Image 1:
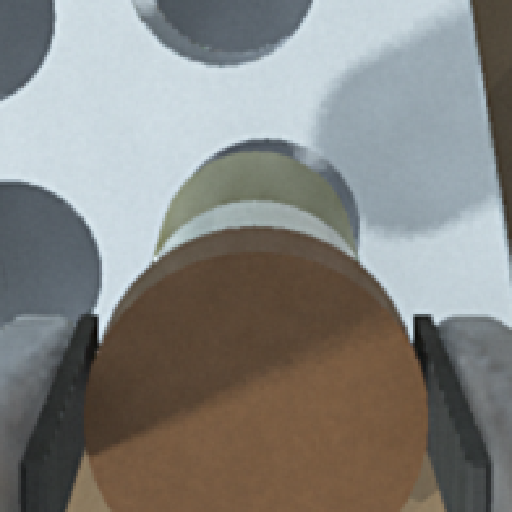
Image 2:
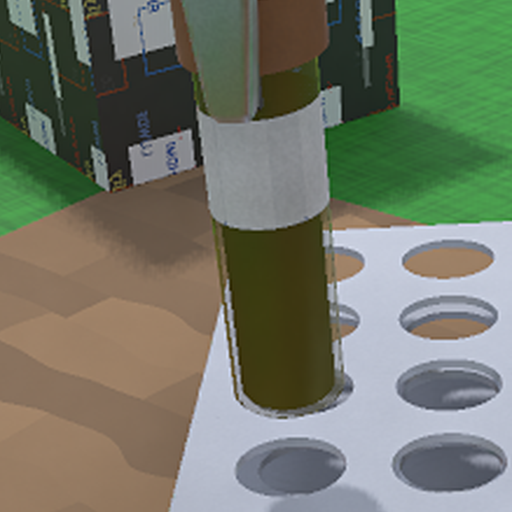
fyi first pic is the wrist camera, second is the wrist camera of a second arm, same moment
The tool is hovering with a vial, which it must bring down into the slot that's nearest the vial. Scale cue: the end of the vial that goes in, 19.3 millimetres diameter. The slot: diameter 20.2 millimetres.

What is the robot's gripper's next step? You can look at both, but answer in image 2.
Tilt the vial's rear end 3° further from the camera, pivoting on its leading end. Shift the vial 1.1 mm to the left. Then push it straight in.
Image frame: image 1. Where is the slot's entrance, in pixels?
x=266, y=231
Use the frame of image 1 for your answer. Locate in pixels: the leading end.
x=255, y=245
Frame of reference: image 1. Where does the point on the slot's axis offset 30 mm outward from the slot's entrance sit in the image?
x=249, y=281
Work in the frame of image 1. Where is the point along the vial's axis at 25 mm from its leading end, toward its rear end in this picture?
x=255, y=290
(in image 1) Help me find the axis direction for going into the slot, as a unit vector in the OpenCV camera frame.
[0.06, -0.14, 0.99]
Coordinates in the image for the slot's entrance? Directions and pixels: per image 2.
x=290, y=466
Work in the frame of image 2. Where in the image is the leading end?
x=289, y=390
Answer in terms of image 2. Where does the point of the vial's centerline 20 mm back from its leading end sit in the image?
x=278, y=291
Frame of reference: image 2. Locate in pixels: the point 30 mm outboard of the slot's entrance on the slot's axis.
x=276, y=318
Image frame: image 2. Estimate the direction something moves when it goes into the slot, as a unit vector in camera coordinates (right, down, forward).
[0.12, 0.84, 0.53]
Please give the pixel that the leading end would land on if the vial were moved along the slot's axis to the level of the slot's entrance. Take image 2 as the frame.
x=296, y=466
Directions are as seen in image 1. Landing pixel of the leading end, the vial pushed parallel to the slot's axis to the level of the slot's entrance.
x=264, y=221
